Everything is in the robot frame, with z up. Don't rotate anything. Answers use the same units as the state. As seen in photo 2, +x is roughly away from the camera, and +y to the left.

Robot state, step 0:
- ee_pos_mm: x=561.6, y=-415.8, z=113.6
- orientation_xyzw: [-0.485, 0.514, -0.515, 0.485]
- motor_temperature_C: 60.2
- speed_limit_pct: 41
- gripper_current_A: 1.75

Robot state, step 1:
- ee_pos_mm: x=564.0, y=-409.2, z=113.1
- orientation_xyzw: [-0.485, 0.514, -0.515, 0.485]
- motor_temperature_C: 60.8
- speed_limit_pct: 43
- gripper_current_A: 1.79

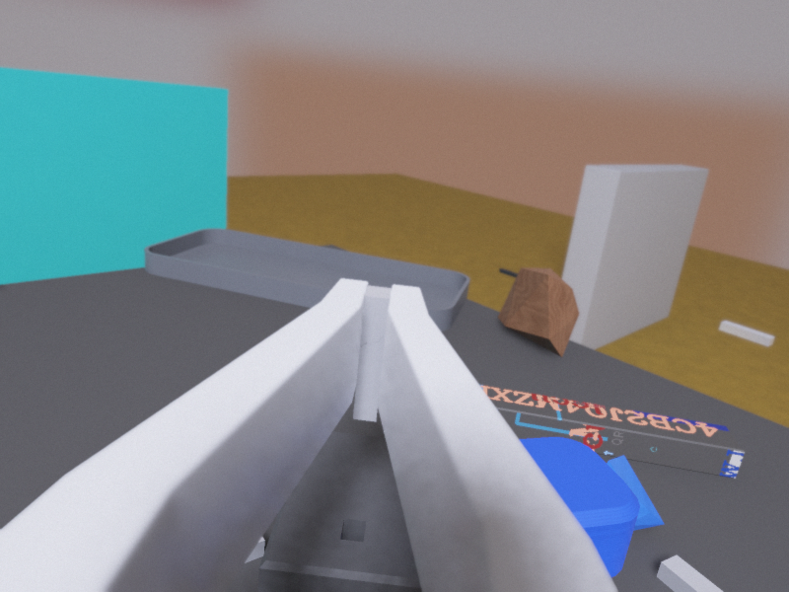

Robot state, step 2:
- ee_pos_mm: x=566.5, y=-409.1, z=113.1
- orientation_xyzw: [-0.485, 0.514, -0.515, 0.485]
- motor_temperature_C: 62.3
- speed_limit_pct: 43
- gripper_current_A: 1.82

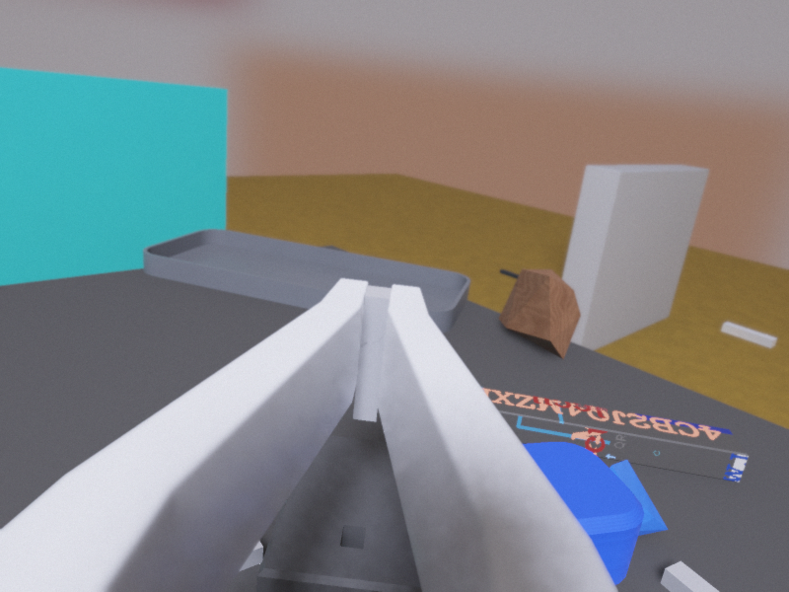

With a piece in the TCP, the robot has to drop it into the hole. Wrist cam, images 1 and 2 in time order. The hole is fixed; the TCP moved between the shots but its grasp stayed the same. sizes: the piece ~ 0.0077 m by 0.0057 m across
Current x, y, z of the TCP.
x=566.5, y=-409.1, z=113.1

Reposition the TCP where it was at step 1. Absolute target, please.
x=564.0, y=-409.2, z=113.1

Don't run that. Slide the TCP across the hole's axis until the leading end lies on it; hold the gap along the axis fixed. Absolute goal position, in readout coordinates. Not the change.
x=566.3, y=-409.2, z=113.1

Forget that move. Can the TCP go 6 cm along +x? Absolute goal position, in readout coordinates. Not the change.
x=626.5, y=-409.1, z=113.1
